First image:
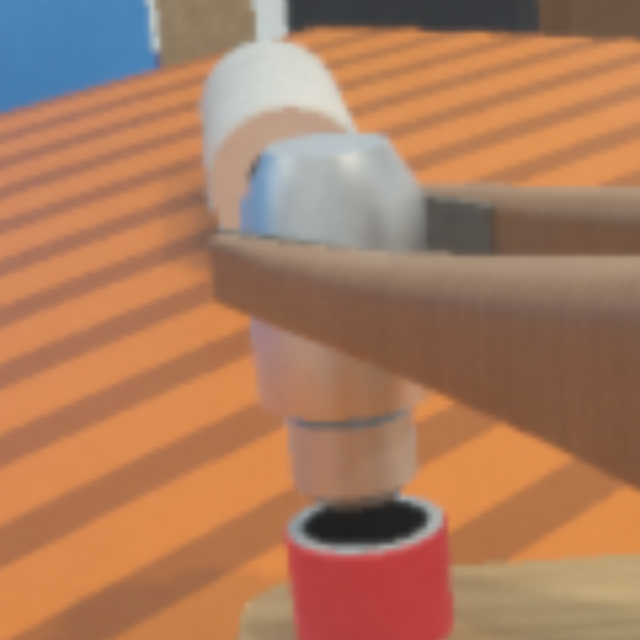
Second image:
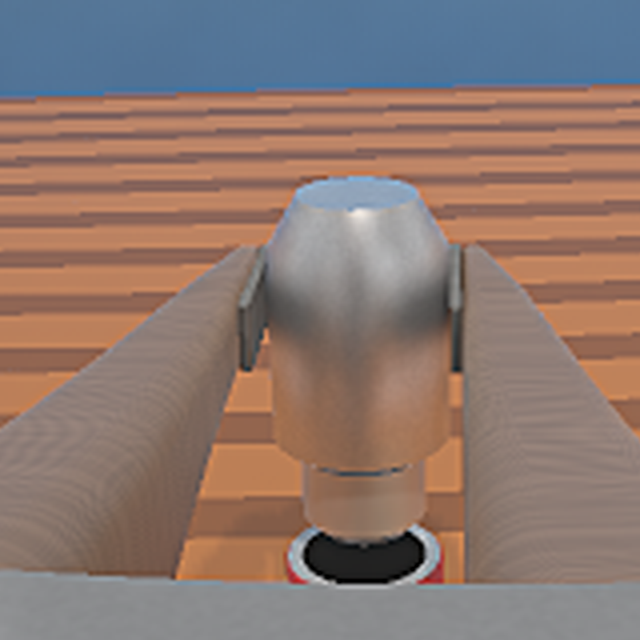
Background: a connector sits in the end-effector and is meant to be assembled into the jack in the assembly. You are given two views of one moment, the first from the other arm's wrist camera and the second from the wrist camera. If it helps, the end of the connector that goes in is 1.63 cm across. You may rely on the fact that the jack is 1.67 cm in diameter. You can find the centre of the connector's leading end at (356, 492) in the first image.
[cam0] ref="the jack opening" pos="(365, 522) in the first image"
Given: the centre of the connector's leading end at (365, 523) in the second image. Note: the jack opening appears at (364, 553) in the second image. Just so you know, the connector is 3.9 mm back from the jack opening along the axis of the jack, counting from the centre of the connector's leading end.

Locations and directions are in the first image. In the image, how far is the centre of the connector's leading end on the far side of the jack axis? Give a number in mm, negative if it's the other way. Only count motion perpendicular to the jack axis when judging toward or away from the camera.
1.0
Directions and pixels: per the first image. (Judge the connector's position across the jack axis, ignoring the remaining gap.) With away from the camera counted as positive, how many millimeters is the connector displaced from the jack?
1.0 mm
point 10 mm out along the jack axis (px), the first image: (359, 450)
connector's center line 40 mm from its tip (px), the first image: (330, 192)
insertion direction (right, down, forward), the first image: [0.07, 0.86, 0.50]
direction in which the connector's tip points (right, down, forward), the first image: [0.07, 0.86, 0.50]
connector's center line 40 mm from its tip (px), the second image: (357, 240)
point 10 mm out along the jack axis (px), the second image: (362, 488)
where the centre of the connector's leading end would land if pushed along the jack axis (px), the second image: (365, 548)
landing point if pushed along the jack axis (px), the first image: (359, 520)
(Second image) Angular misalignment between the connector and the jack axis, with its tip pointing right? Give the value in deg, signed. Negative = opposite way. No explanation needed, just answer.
0
